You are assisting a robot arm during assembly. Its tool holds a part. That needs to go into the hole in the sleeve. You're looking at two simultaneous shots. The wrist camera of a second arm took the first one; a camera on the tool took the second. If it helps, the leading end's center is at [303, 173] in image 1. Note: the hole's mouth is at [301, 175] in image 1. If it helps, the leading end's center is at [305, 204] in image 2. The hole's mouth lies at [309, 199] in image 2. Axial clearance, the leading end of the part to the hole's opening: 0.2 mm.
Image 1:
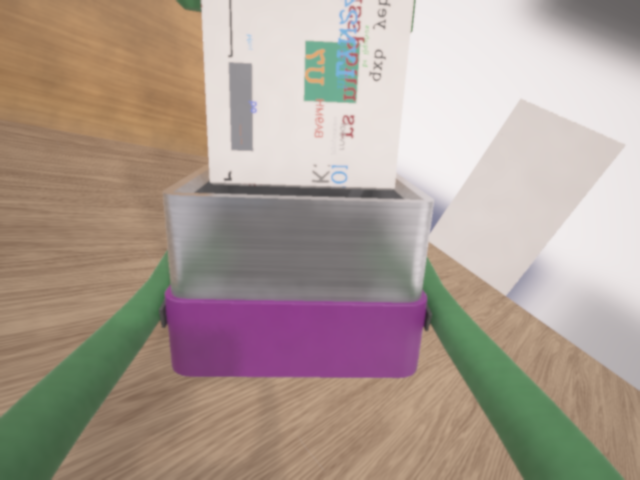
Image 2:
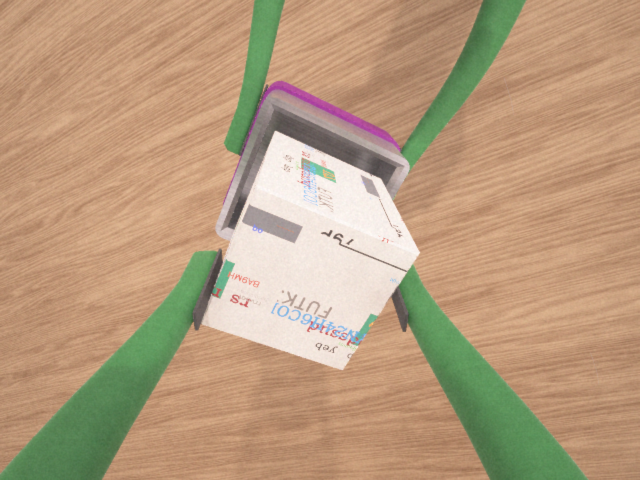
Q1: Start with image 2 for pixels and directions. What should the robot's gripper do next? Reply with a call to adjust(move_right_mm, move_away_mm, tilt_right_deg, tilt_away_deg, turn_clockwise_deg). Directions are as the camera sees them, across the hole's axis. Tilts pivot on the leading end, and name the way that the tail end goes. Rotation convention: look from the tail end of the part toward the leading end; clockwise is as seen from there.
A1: adjust(1.6, -2.0, 0, 0, 0)
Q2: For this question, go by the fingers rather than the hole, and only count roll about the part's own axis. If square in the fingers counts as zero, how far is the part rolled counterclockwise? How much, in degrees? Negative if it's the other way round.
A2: -23
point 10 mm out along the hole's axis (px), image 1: [302, 140]
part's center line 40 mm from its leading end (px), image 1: [307, 21]
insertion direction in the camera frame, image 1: [-0.04, 0.95, 0.32]
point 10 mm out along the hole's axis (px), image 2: [309, 209]
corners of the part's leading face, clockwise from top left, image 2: [276, 132], [378, 179], [330, 265], [236, 229]
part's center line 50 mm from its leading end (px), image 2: [305, 269]
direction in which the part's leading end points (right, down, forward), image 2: [-0.03, -0.46, 0.89]
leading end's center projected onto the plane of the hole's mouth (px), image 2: [305, 204]
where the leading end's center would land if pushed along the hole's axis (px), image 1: [303, 174]
